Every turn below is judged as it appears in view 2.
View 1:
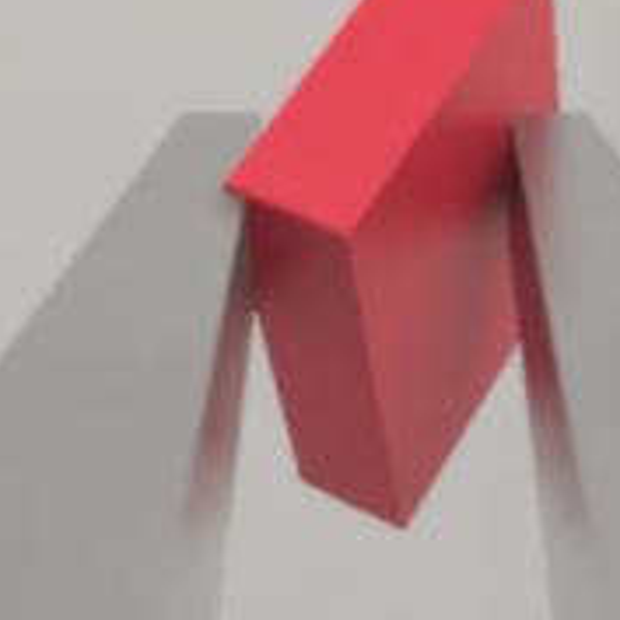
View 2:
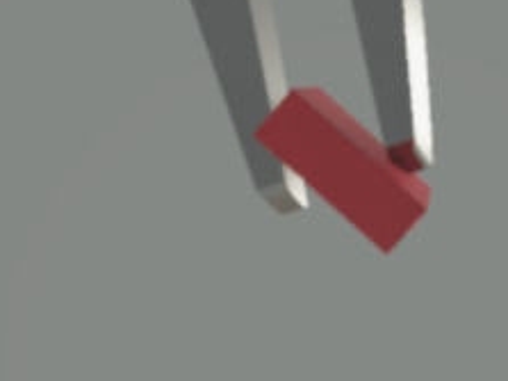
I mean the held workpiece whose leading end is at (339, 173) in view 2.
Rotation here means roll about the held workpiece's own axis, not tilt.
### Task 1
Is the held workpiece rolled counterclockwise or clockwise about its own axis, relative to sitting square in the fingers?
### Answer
counterclockwise

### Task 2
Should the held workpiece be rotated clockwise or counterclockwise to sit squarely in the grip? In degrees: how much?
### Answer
clockwise, 30°
